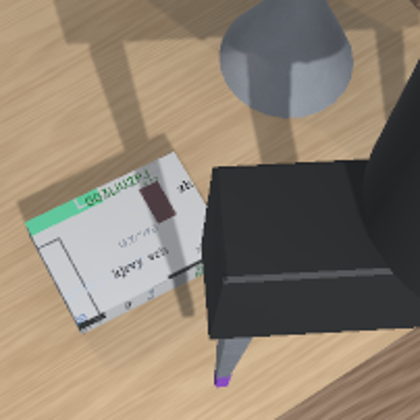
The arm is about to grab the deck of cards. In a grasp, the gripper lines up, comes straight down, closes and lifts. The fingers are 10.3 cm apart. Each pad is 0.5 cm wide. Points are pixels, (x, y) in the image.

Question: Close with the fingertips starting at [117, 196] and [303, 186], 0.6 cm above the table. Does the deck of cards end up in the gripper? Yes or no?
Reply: No
